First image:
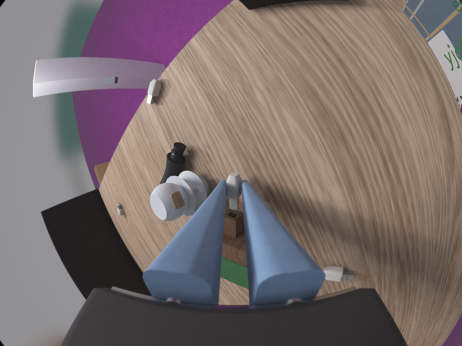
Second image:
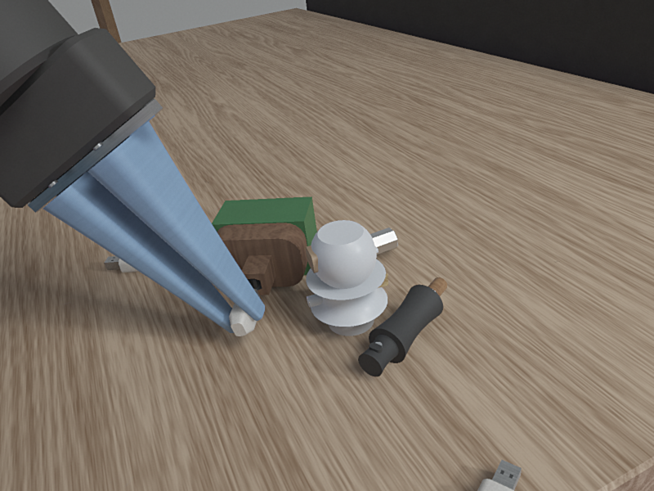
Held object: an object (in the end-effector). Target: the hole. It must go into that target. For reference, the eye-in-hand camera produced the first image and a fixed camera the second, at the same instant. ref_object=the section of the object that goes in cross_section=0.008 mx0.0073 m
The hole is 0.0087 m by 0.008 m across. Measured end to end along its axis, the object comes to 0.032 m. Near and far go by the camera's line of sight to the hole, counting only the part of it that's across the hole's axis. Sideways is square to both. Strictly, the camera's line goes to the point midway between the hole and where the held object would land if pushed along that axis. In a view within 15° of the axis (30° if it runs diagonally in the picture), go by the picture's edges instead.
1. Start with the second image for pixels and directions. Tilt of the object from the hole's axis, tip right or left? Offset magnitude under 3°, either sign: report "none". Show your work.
Tip at x=252, y=293
30 mm back along its center line: x=239, y=327
If it were straight, that would be at x=239, y=327
The difference has a component of 0.0 px right
At about 1.86 px/mm, that's 0.0 / 1.86 = 0.0 mm
Its back end leans asin(0.0 / 30) = 0° that way
Final answer: none
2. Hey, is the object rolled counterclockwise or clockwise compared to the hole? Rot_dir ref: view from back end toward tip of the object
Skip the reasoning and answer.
counterclockwise
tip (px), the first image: x=234, y=207
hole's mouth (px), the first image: x=232, y=214
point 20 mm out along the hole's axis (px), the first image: x=232, y=194
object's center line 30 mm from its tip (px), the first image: x=234, y=176
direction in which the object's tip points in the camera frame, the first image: [0.01, 0.95, 0.32]
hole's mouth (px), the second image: x=254, y=284
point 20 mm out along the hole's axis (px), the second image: x=246, y=305
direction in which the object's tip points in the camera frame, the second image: [0.12, -0.53, 0.84]
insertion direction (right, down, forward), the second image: [0.13, -0.54, 0.83]
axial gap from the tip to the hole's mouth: 6.1 mm
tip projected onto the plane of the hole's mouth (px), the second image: x=255, y=287
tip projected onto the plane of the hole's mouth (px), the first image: x=234, y=213
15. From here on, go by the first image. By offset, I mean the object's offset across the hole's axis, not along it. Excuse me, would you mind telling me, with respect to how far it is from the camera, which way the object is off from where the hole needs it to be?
Too far from the camera
